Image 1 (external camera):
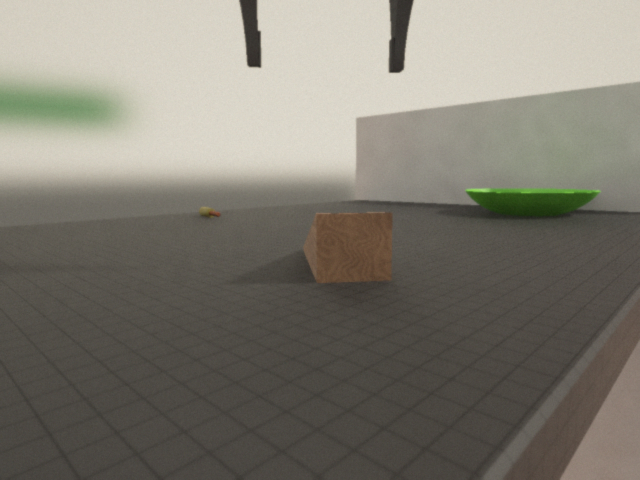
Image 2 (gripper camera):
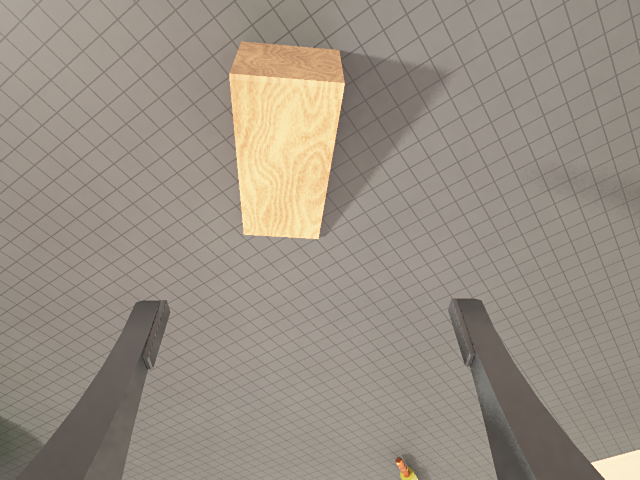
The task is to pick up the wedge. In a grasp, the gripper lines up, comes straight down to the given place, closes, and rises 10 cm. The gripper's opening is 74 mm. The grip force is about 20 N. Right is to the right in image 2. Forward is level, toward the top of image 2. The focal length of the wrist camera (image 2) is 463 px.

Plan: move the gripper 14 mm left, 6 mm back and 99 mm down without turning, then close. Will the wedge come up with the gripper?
Yes.
